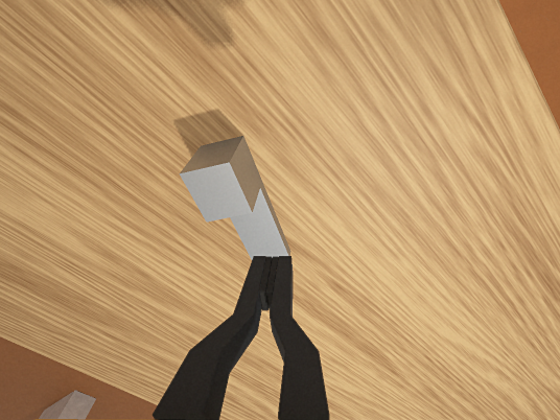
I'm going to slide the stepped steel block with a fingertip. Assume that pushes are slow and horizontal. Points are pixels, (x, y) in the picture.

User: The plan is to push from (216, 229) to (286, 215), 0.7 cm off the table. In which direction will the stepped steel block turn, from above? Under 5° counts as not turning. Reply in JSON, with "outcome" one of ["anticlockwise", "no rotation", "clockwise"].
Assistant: {"outcome": "anticlockwise"}

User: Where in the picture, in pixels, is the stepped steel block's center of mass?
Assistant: (236, 194)

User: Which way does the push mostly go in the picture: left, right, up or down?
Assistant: right
